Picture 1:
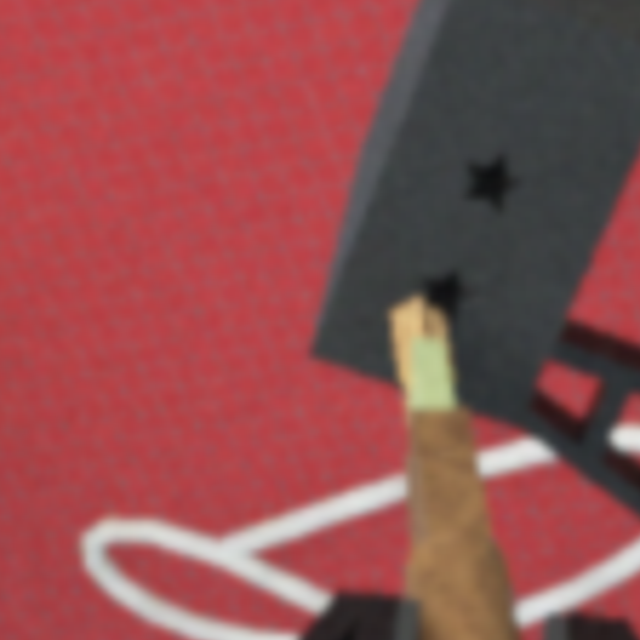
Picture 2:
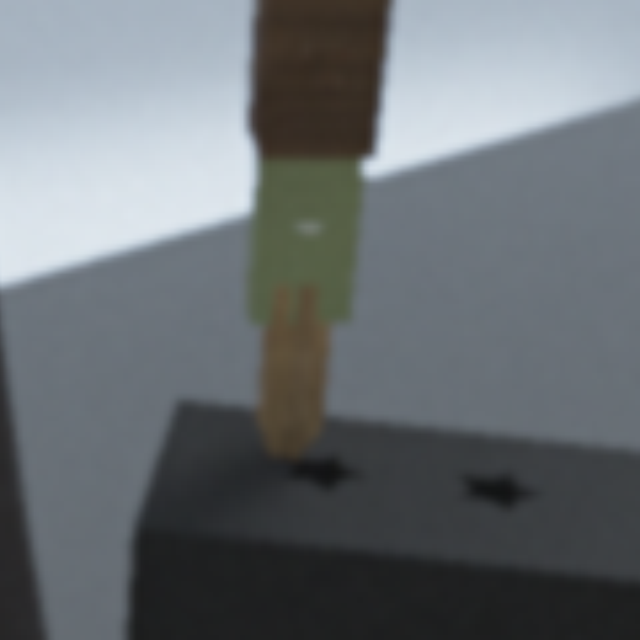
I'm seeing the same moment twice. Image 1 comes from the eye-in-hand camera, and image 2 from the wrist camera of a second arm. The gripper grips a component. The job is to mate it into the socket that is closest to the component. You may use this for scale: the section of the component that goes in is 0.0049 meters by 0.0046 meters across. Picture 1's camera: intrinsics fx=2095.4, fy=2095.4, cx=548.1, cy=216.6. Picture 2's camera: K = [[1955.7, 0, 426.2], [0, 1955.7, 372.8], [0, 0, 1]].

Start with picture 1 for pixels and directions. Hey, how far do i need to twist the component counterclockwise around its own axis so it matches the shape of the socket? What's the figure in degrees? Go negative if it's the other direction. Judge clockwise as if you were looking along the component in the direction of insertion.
-16
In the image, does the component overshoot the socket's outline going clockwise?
No.
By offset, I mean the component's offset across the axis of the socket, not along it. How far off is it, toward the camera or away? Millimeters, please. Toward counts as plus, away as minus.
-2.0 mm
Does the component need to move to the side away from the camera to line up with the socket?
No
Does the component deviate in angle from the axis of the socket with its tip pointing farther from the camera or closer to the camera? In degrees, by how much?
Closer, 3°
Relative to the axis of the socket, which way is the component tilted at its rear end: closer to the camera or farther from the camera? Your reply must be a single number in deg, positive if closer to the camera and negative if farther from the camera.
-3
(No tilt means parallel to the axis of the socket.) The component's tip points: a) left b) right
a
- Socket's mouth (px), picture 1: (445, 295)
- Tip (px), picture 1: (415, 311)
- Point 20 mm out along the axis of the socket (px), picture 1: (433, 393)
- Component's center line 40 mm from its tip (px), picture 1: (453, 554)
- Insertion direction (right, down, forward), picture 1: [0.01, -0.40, 0.92]
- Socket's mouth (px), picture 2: (319, 470)
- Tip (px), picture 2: (286, 449)
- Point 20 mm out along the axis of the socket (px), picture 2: (346, 203)
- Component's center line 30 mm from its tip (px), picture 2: (317, 62)
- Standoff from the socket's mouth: 0.4 mm
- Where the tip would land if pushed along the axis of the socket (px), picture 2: (286, 453)
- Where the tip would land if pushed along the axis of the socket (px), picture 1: (415, 309)
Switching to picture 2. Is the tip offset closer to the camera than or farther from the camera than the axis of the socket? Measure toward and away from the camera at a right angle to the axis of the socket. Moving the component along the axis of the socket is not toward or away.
Farther
